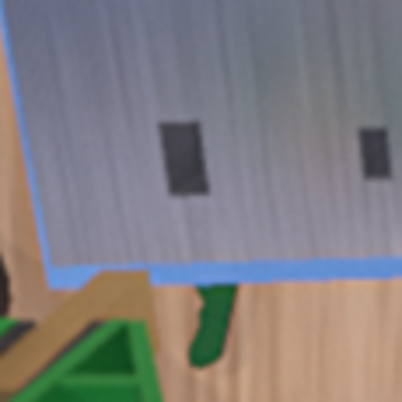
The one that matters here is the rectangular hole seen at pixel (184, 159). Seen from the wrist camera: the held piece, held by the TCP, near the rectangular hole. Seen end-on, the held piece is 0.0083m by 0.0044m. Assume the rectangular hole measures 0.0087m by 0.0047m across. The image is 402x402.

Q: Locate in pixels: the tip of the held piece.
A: [131, 309]
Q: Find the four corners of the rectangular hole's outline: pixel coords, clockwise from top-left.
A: [157, 122], [199, 121], [210, 195], [169, 197]
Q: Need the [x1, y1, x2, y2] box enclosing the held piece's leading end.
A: [101, 268, 161, 350]
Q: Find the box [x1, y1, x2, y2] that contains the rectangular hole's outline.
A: [157, 121, 210, 197]
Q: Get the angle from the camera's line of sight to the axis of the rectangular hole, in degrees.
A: 24°
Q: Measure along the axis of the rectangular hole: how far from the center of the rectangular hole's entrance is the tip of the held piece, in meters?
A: 0.030 m
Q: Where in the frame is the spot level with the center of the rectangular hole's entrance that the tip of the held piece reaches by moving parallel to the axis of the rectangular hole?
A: [233, 217]
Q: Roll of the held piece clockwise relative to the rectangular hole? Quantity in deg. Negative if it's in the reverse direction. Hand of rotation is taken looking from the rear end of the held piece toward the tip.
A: 2
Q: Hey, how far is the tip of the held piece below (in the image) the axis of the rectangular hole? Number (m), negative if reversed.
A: 0.007
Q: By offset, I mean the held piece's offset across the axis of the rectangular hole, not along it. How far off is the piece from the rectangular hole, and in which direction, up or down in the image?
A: 7 mm down
